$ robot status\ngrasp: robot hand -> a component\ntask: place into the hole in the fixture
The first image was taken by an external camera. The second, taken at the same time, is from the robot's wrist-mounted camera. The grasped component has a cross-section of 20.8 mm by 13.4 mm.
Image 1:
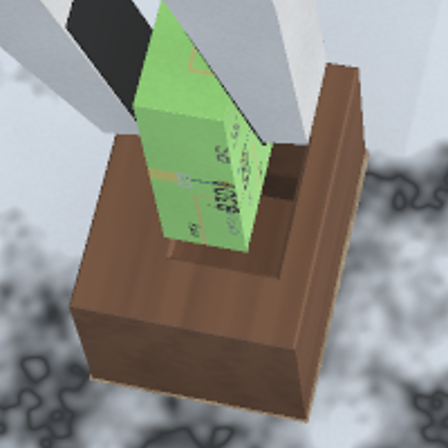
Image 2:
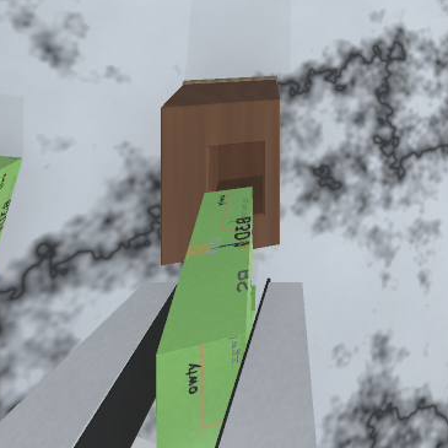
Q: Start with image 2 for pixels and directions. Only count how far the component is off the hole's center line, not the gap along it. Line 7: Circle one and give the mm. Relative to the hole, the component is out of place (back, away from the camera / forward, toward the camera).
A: Back, away from the camera, 5.2 mm

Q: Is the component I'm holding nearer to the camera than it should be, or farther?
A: It's farther than it should be.
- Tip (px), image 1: (219, 185)
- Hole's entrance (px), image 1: (240, 195)
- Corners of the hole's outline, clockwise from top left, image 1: (205, 119), (307, 137), (275, 274), (171, 254)
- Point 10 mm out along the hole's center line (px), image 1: (235, 170)
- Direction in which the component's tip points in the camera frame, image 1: [0.10, 0.52, 0.85]
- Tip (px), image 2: (229, 224)
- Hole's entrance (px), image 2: (236, 181)
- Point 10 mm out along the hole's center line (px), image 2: (234, 198)
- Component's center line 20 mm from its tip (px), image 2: (221, 276)
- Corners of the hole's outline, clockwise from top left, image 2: (208, 148), (263, 142), (262, 214), (208, 222)
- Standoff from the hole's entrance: 1.47 cm
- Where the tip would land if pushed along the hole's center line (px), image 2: (232, 197)
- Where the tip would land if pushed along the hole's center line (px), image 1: (226, 222)
